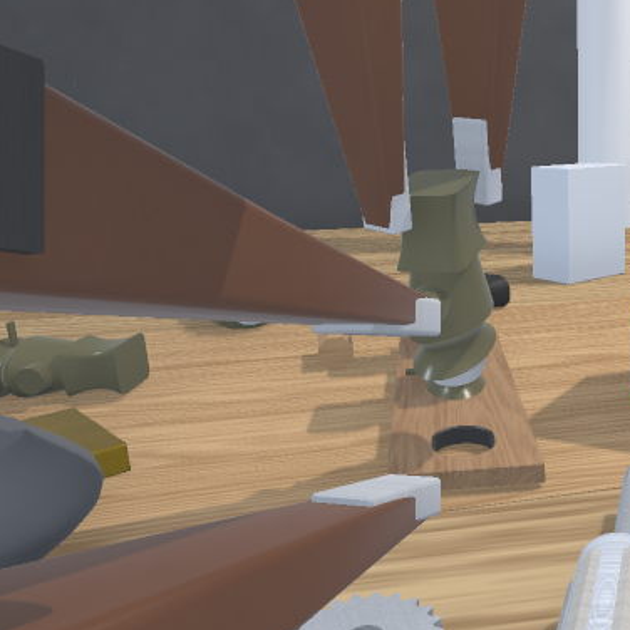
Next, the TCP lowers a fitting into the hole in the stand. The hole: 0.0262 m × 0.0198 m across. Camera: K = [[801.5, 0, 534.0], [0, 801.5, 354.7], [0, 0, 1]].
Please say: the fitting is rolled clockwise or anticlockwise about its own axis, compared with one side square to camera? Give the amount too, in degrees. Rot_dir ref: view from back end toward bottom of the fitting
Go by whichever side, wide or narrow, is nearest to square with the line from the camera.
21° clockwise
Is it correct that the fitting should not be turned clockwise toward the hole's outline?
Yes
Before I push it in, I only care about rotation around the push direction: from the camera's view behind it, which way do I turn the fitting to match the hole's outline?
Counterclockwise
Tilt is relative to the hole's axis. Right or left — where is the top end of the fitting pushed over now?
It is pushed over to the left.
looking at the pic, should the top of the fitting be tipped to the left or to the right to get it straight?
right
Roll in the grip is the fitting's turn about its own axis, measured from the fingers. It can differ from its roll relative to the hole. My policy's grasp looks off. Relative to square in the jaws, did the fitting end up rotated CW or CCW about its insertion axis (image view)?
CCW
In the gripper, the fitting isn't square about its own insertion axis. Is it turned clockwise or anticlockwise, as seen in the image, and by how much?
anticlockwise, 26°
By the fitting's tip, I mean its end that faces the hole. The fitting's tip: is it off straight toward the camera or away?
Away, by 10°.
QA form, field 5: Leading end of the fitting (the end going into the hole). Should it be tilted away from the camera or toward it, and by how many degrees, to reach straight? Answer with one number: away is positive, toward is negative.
-10°
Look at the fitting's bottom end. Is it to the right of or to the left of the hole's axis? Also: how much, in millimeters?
0 mm
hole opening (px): (463, 440)
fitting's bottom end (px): (458, 370)
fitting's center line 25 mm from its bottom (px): (449, 299)
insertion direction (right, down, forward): [0.02, 0.96, 0.28]
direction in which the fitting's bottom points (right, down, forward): [0.08, 0.89, 0.44]
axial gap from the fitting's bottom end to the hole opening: 25 mm
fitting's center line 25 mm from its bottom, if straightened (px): (455, 295)
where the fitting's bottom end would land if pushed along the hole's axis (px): (462, 440)
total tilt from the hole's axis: 11°
